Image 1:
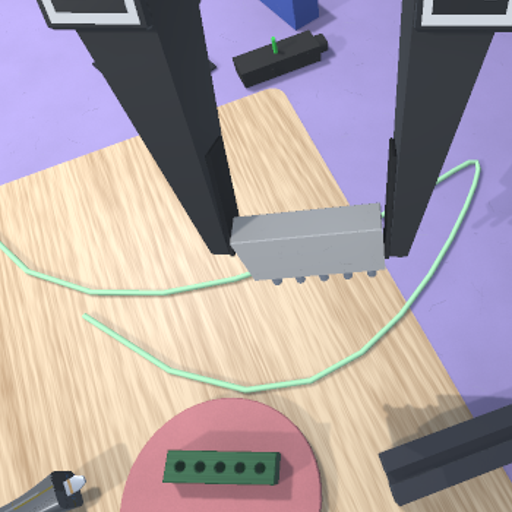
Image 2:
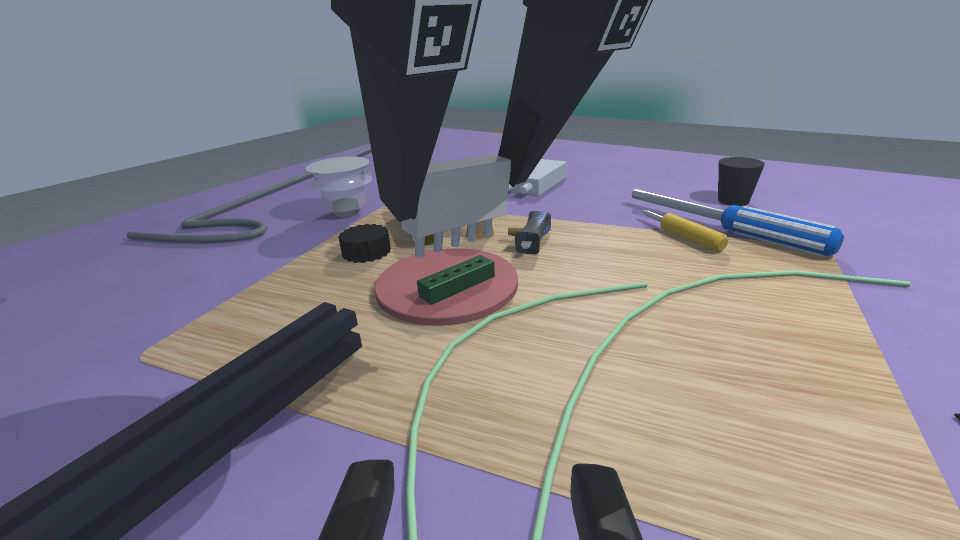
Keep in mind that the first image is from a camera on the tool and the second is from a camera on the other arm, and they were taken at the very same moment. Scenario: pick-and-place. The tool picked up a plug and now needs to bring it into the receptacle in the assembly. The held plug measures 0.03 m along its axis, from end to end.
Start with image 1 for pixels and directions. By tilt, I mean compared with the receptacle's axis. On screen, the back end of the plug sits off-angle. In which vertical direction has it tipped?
Up
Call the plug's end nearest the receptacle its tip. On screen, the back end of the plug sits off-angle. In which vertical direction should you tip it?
Down
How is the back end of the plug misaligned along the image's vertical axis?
Tilted up
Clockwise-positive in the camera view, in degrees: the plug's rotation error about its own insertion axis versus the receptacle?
-3°
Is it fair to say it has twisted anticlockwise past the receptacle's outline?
Yes
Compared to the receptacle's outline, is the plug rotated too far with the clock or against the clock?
against
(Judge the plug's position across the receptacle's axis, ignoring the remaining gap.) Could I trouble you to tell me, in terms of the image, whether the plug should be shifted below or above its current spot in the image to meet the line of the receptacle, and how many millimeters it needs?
Below, 60.1 mm
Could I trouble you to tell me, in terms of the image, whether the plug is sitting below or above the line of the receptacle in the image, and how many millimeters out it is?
Above, 60.1 mm
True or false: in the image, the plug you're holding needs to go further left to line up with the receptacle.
True
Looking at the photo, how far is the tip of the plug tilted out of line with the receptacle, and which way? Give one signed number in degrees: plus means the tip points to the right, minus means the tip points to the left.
6°
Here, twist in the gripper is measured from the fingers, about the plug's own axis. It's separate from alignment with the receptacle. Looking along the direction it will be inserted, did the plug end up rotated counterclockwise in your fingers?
Yes
